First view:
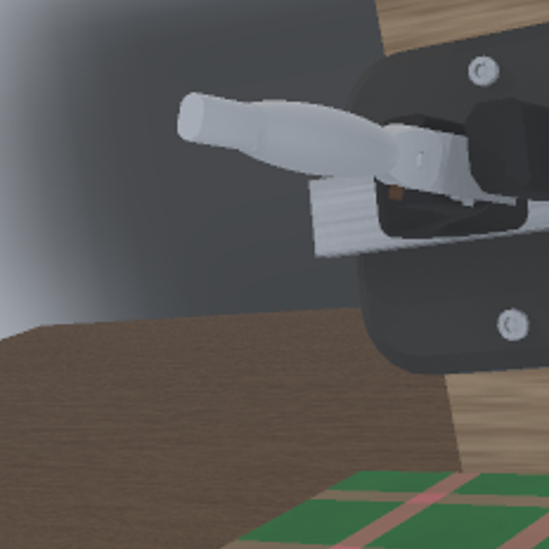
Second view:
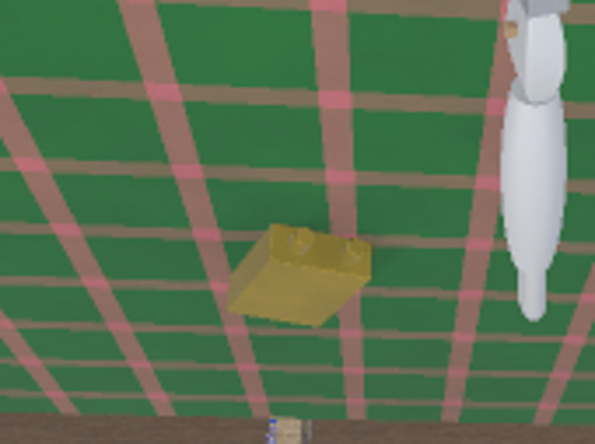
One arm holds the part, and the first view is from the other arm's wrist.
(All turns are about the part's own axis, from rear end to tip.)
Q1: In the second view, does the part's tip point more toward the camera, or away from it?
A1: Away
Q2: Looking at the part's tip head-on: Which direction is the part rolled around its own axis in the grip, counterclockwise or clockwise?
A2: Clockwise
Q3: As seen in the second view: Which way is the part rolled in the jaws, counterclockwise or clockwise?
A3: Counterclockwise
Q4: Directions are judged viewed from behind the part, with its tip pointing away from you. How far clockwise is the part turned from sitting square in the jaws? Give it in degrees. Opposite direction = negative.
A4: -17
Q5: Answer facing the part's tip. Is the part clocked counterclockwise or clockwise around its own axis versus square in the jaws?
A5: Clockwise
